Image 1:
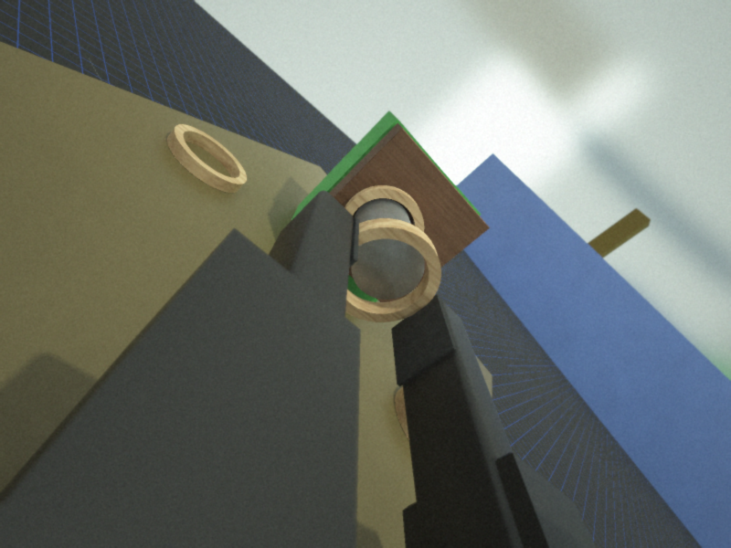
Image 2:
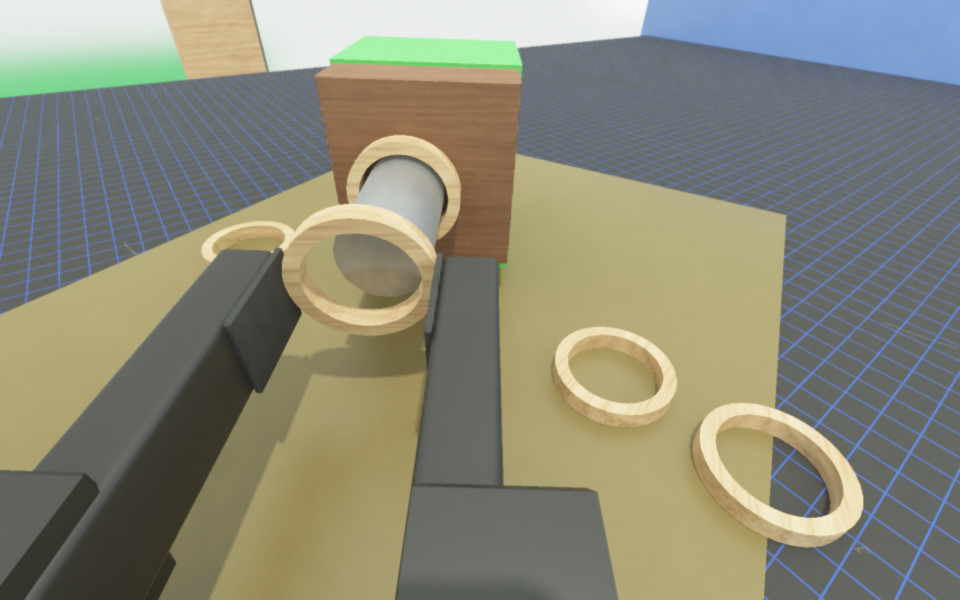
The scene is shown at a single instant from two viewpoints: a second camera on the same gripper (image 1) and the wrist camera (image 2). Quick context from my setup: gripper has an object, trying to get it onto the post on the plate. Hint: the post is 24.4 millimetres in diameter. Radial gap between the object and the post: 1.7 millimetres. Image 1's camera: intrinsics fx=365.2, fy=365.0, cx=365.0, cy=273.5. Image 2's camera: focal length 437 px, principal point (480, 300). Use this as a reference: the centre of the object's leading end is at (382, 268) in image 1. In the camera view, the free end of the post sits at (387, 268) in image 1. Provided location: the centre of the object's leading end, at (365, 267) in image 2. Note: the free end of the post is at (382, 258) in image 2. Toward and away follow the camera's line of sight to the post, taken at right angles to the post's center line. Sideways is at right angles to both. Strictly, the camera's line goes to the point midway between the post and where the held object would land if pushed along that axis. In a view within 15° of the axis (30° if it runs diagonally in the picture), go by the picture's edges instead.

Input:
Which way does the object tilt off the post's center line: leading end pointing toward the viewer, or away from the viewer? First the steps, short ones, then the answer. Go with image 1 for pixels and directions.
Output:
If it were straight, the object would be seen about 27° from end-on
It's seen about 33° from end-on
Its back end leans 33 - 27 = 6° away from the viewer, so its leading end points toward the viewer
Final answer: toward
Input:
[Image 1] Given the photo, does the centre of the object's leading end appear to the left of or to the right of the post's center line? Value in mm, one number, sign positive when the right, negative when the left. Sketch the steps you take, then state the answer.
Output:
Leading end at (382, 268), post at (387, 268)
Gap along the axis ≈ 4.5 mm
Pushed straight on, it lands at (381, 262)
Its miss has a component of 5.4 px to the left
Scale that way ≈ 3.03 px/mm
Offset = 5.4 / 3.03 = 1.8 mm
Final answer: -1.8
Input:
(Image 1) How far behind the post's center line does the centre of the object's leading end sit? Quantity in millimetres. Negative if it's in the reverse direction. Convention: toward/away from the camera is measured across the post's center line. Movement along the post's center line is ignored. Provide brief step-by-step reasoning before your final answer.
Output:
Image 1: leading end at (382, 268), post at (387, 268)
Image 2: leading end at (365, 267), post at (382, 258)
Let g be the gap along the axis, d the offset away from image 1's camera, and s the offset to the right in image 1
s ≈ -1.8 mm
In image 1 it looks -0.3 mm out along the axis: 0.46 g + 0.89 d + 0.01 s = -0.3
In image 2 it looks -3.0 mm across the axis (right is positive): 0.97 d + 0.23 s = -3.0
Solving: g = 4.5 mm, d = -2.7 mm
Final answer: -2.7
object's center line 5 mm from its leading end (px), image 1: (383, 277)
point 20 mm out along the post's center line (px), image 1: (393, 300)
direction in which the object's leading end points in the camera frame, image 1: [-0.02, -0.56, 0.83]
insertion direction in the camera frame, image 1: [-0.02, -0.47, 0.88]
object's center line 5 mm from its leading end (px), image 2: (362, 281)
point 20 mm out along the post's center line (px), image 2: (364, 309)
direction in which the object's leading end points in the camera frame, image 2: [-0.06, -0.68, 0.74]
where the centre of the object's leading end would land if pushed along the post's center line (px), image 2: (369, 257)
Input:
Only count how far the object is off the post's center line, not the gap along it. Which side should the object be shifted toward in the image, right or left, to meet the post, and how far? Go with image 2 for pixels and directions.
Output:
Right, 2.9 mm
